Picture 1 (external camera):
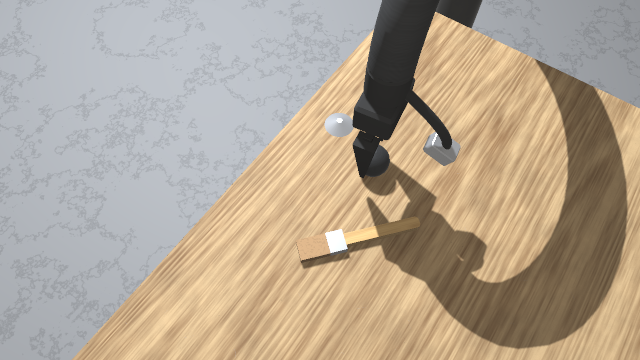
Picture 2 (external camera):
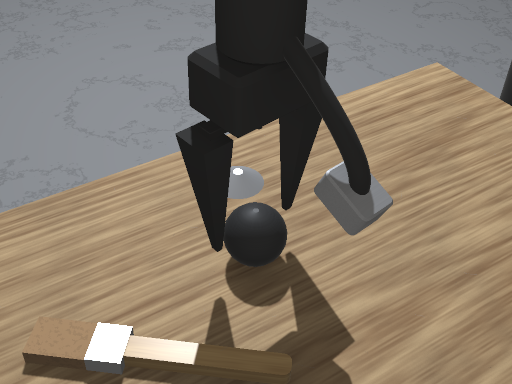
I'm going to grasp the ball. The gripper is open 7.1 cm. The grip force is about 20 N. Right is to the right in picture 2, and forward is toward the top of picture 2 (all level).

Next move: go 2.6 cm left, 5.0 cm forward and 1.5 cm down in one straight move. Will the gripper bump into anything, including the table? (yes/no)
no
